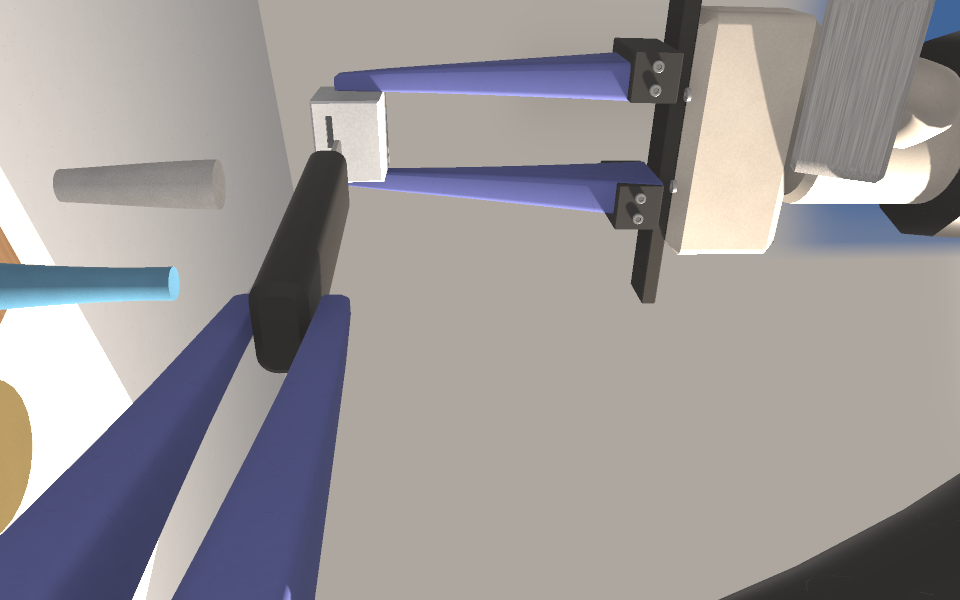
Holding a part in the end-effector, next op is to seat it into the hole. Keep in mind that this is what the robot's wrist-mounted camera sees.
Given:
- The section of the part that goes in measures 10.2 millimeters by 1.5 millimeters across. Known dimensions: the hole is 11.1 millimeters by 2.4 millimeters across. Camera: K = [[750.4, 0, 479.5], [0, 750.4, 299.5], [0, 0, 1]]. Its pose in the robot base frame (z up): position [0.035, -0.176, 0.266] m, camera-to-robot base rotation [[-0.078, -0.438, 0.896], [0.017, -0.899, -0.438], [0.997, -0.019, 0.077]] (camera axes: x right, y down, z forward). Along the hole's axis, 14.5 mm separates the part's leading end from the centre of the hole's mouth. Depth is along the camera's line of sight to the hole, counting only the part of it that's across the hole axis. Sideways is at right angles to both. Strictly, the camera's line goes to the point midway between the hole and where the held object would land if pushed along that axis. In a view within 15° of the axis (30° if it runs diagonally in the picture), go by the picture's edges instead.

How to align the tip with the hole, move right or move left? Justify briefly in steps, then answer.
Tip at (340, 148), hole at (329, 131)
Gap along the axis ≈ 14.5 mm
Pushed straight in, it lands at (346, 137)
Its miss has a component of 17.2 px right
Scale that way ≈ 3.01 px/mm
Offset = 17.2 / 3.01 = 5.7 mm
Answer: left
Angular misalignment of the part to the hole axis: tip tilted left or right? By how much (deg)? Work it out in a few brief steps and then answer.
Tip at (340, 148)
50 mm back along its center line: (323, 200)
If it were straight, that would be at (314, 201)
The difference has a component of 7.8 px right
At about 3.83 px/mm, that's 7.8 / 3.83 = 2.0 mm
Its tail end leans asin(2.0 / 50) = 2° that way, so its tip points left
Answer: 2° left
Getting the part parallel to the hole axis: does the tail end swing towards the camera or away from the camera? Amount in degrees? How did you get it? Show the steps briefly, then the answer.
Tip at (340, 148)
50 mm back along its center line: (323, 200)
If it were straight, that would be at (314, 201)
The difference has a component of 5.1 px towards the camera
At about 3.43 px/mm, that's 5.1 / 3.43 = 1.5 mm
Its tail end leans asin(1.5 / 50) = 2° that way, so its tip points away from the camera
Answer: 2° away
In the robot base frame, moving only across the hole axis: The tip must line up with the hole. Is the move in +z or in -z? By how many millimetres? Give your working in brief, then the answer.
Move right ≈ -5.7 mm, along [-0.03, -0.51, 0.86]
Move away from the camera ≈ 1.4 mm, along [0.05, -0.86, -0.51]
z: -5.7 × 0.86 + 1.4 × -0.51 = -5.6 mm
Answer: 5.6 mm -z
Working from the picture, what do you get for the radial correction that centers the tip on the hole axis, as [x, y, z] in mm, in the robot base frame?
[0.3, 1.7, -5.6]
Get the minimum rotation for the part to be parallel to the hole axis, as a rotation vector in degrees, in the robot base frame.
[0, -3, 0]
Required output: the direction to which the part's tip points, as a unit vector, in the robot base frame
[1.00, 0.02, 0.00]
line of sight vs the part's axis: 17°
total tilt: 3°
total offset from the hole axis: 5.9 mm
